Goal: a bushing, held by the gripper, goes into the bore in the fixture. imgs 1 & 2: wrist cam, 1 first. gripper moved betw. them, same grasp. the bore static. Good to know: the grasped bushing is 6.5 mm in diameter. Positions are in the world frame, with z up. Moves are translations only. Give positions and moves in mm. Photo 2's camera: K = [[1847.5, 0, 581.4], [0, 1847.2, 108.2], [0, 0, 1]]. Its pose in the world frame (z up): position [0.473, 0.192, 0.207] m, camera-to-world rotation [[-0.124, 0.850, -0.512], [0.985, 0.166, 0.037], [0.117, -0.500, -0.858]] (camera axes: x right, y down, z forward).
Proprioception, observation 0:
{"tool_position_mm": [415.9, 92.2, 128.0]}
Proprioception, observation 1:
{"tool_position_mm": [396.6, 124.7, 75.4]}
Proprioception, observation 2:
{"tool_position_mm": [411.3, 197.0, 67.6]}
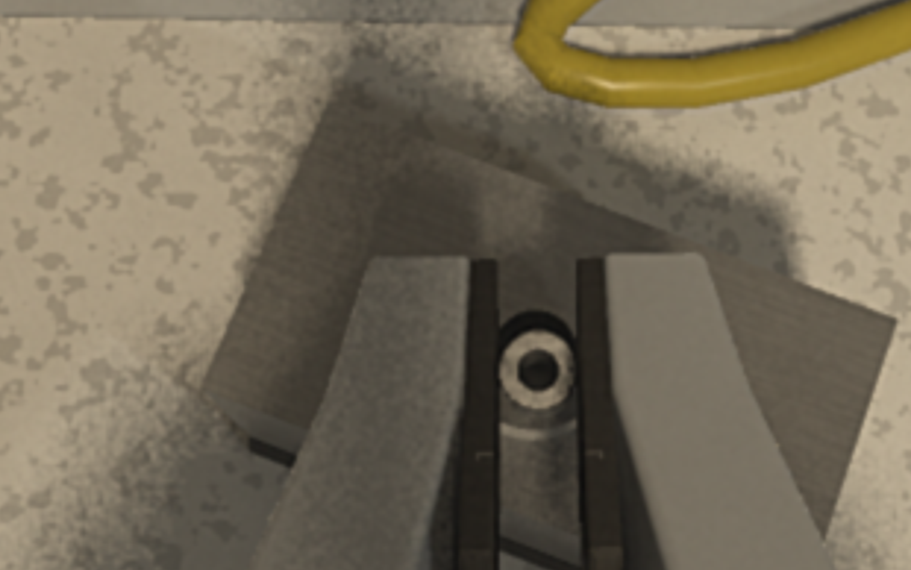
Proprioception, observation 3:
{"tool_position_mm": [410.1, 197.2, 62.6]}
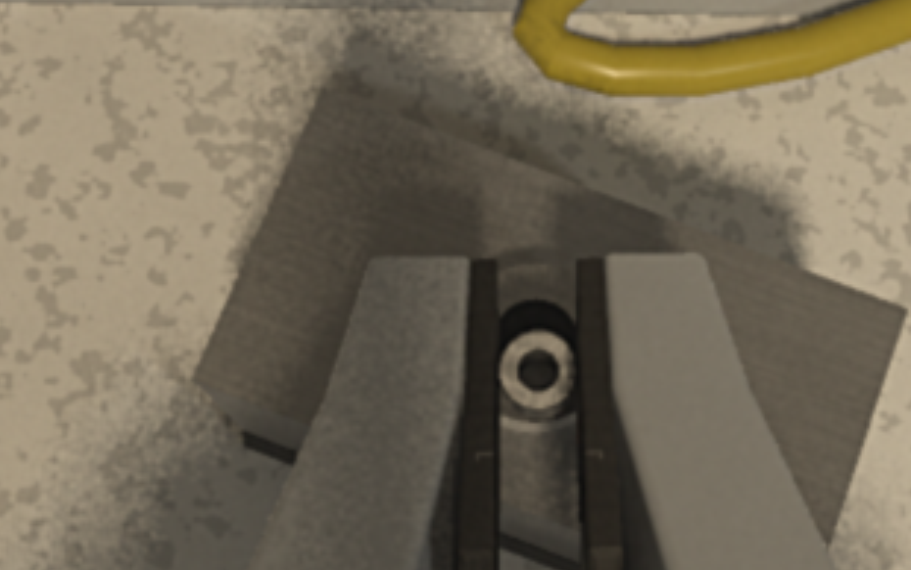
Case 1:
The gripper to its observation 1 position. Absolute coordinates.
[396.6, 124.7, 75.4]
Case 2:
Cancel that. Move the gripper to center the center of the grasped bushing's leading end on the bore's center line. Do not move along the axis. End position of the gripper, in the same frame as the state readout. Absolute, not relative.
[406.1, 196.3, 63.5]
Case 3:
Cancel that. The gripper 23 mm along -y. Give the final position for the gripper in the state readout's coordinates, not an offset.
[410.1, 174.2, 62.6]
